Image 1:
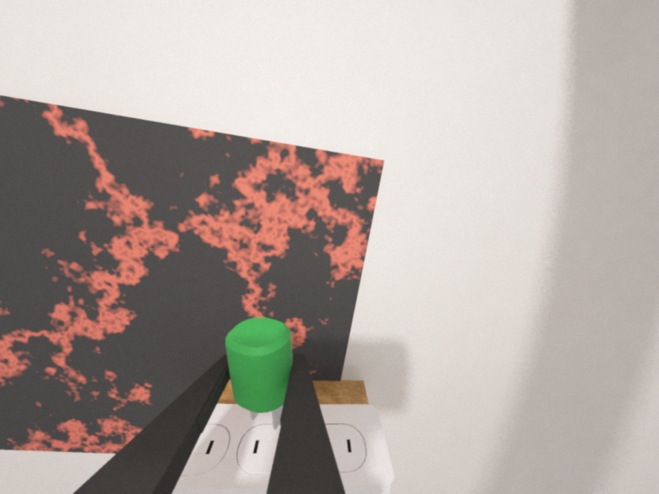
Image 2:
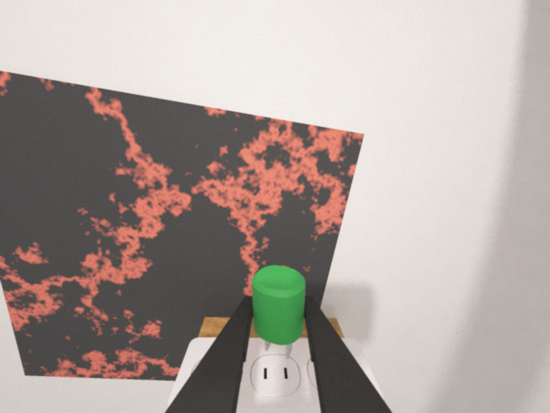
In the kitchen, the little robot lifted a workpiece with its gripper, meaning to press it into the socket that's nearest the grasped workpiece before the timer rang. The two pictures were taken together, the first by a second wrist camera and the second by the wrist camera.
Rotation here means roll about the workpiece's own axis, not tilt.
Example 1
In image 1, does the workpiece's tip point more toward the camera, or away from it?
Away
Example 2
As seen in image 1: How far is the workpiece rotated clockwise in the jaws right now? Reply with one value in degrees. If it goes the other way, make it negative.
22.3
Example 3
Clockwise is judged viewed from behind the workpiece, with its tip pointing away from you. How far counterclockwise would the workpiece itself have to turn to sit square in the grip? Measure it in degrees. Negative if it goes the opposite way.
22.3
